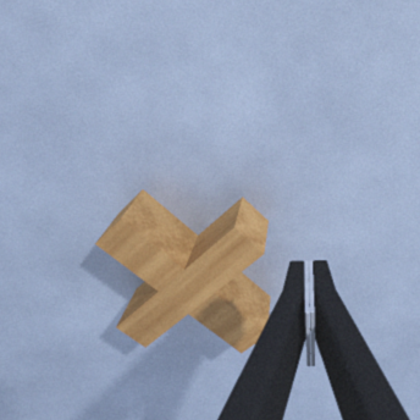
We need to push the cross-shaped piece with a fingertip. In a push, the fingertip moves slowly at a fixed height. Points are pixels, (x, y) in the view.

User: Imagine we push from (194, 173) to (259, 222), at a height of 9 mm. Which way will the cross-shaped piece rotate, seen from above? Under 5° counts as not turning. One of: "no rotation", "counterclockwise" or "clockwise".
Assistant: clockwise
